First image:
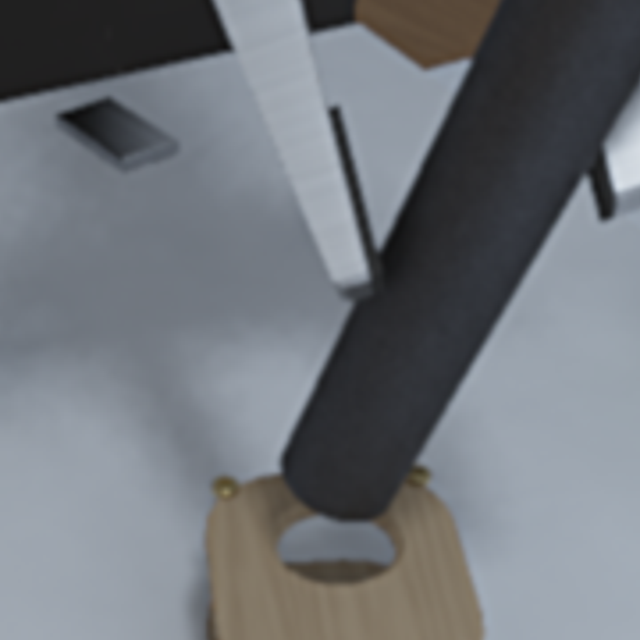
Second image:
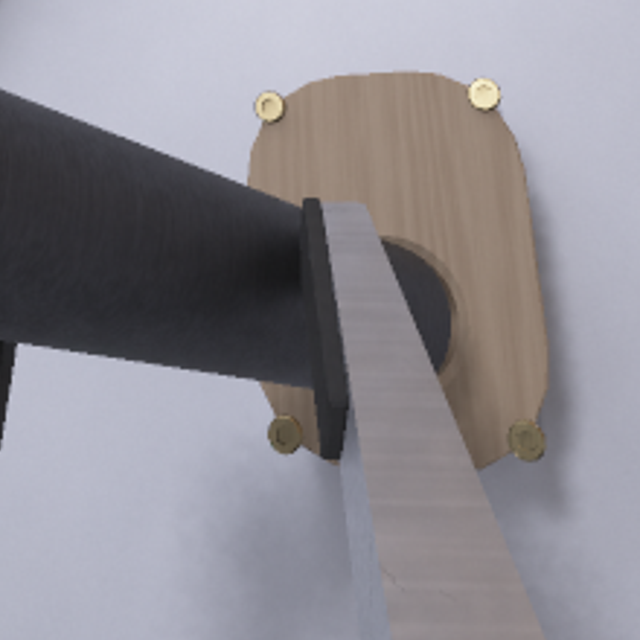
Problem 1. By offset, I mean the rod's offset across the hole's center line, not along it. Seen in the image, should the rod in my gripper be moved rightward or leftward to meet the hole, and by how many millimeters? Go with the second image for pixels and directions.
Leftward, 1.5 mm
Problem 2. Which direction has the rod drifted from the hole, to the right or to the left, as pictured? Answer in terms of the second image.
It has drifted to the right.
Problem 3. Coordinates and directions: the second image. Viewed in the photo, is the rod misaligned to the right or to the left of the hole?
Right
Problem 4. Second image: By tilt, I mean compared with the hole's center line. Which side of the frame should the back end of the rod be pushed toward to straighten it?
Right
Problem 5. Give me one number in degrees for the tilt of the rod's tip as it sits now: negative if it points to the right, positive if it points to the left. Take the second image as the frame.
-18°
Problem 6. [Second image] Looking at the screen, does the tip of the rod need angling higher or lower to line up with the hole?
Higher
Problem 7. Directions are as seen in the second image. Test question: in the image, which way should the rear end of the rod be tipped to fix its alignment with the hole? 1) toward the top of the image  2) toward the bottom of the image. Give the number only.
2
